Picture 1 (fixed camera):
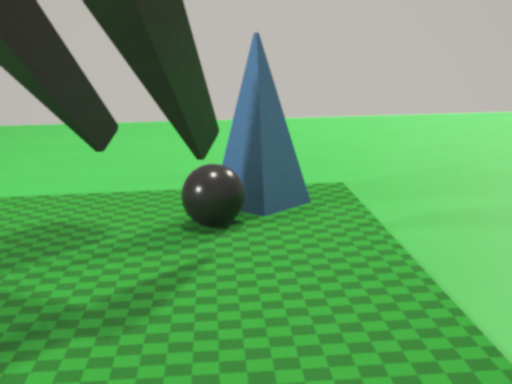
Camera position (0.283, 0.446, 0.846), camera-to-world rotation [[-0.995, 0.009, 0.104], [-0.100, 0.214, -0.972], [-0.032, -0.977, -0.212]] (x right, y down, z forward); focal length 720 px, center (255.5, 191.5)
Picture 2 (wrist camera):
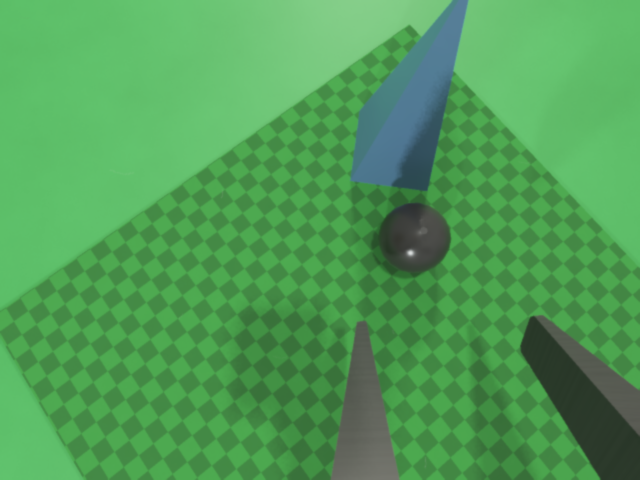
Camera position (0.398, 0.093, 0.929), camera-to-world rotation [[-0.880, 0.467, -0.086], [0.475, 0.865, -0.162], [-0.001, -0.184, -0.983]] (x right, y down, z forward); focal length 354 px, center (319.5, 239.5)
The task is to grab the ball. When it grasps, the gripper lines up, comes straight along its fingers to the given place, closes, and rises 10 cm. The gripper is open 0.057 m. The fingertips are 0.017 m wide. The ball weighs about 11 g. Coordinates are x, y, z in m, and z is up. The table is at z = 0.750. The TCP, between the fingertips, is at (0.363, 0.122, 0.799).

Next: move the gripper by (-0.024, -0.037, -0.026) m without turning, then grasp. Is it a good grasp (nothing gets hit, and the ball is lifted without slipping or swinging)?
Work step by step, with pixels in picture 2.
Open fingertips: (364, 231) and (490, 227)
Their height above the table: 0.023 m
Way in: clear.
The fingers overlap it by 0.013 m from their tips.
Width at the pads: 0.031 m
Once gripped, the pads press on it about 15° from head-on.
Weight: about 11 g
Center of mass: (413, 238)
The pads can hold that.
Answer: Yes

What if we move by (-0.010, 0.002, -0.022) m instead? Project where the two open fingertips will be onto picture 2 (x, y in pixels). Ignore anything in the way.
(381, 325) and (518, 320)
